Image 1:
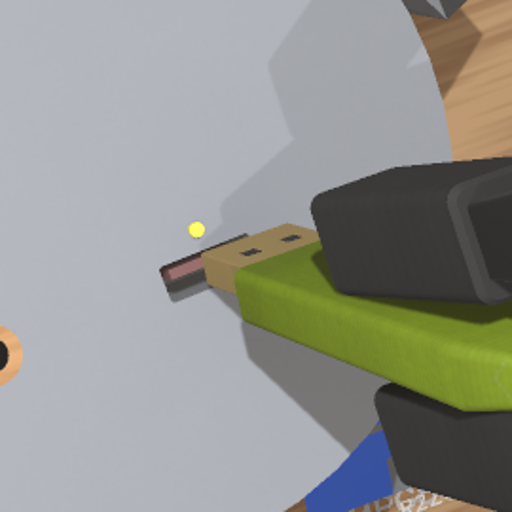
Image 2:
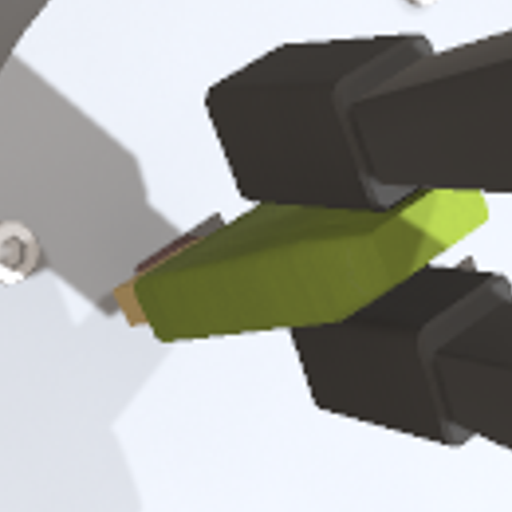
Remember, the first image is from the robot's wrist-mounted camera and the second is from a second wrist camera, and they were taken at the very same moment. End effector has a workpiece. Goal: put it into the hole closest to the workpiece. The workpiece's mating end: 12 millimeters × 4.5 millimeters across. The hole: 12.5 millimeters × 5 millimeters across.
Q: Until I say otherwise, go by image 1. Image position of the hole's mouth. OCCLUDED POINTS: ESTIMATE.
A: [210, 268]
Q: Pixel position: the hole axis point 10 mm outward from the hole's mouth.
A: [252, 269]
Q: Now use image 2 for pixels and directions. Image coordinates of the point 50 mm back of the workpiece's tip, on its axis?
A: [418, 228]
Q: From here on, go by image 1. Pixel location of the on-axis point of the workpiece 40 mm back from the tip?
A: [493, 331]
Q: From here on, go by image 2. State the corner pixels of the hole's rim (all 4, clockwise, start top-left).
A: [133, 267], [219, 210], [236, 250], [150, 308]
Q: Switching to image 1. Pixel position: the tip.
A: [247, 253]
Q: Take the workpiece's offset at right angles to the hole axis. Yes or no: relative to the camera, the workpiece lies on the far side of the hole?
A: Yes
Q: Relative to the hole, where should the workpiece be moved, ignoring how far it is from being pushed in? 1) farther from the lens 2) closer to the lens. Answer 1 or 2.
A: 2
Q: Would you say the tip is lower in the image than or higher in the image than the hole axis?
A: higher
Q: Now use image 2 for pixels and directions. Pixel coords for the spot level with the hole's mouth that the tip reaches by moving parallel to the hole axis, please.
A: [156, 281]
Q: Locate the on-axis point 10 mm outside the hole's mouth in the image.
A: [233, 265]
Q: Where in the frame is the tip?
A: [163, 282]
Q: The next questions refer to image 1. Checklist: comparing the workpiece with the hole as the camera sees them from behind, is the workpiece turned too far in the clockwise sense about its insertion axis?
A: Yes
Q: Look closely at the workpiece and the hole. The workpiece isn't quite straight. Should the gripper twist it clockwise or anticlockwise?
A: anticlockwise
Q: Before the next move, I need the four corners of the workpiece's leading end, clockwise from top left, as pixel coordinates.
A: [199, 252], [287, 222], [294, 254], [207, 285]
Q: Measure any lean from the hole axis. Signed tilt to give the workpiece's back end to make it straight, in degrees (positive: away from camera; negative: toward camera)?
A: -4.0°
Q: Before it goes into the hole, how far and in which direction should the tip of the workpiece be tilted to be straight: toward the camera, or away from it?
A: 4.0° away from the camera
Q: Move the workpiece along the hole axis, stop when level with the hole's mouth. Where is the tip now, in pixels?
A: [240, 253]
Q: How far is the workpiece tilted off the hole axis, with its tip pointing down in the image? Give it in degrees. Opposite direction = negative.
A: -10.0
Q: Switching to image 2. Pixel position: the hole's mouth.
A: [185, 259]
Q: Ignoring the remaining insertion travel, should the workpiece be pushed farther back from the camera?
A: Yes.
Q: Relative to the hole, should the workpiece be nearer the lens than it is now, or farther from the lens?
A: Farther
